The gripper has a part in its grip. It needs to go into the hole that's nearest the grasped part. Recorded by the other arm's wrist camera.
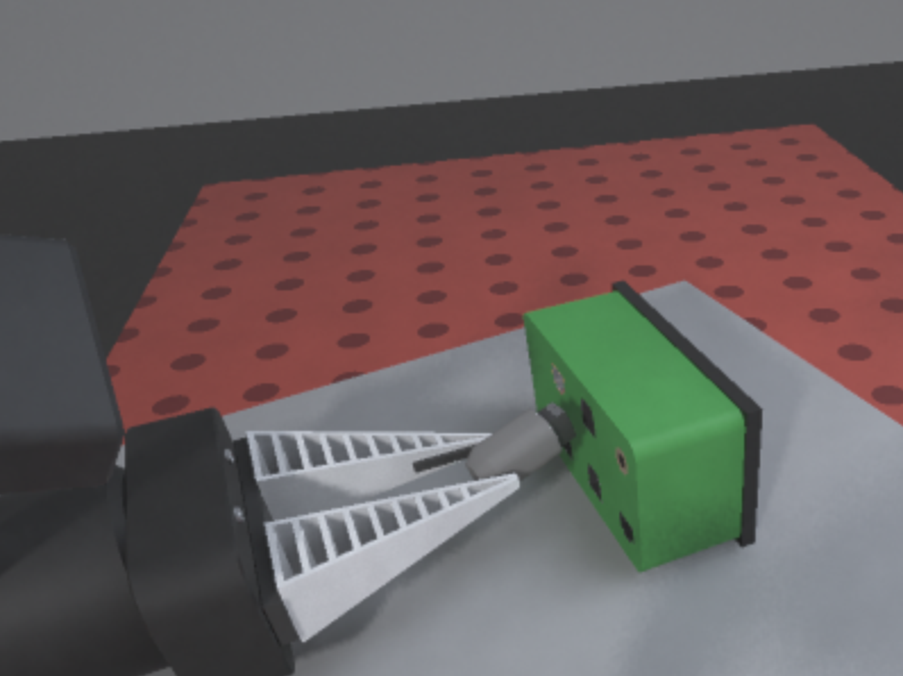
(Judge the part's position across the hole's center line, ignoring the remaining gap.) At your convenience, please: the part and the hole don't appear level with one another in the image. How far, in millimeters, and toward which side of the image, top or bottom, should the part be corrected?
Toward the bottom, 2.4 mm

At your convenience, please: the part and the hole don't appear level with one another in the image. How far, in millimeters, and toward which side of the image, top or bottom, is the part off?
Toward the top, 2.4 mm

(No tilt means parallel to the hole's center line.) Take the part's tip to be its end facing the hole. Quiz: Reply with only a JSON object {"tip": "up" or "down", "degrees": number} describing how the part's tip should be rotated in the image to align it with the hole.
{"tip": "down", "degrees": 18.2}
